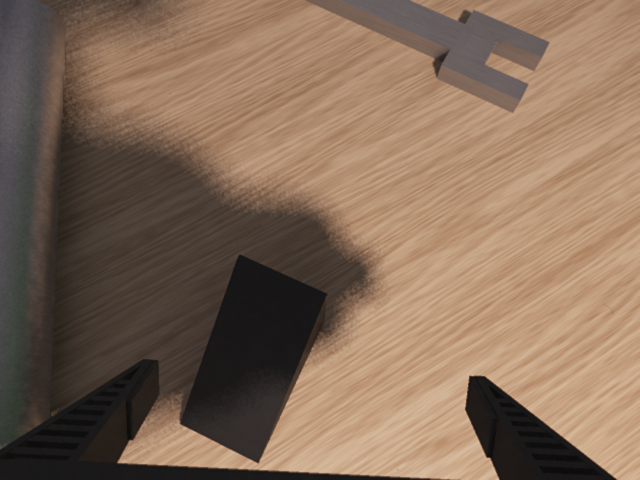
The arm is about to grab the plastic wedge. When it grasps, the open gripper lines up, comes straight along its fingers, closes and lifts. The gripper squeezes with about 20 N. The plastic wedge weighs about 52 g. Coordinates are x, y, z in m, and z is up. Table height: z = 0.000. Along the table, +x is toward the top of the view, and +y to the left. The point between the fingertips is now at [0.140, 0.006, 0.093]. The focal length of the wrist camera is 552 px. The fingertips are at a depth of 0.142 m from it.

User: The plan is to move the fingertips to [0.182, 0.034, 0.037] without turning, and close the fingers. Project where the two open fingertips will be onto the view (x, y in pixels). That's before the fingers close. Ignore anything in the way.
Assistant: [134, 281] and [344, 292]

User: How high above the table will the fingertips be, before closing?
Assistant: 0.037 m

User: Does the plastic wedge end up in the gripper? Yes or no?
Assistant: Yes

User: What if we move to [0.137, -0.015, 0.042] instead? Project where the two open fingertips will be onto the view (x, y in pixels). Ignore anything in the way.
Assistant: [258, 406] and [489, 418]

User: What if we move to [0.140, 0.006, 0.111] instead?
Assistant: [139, 367] and [487, 384]
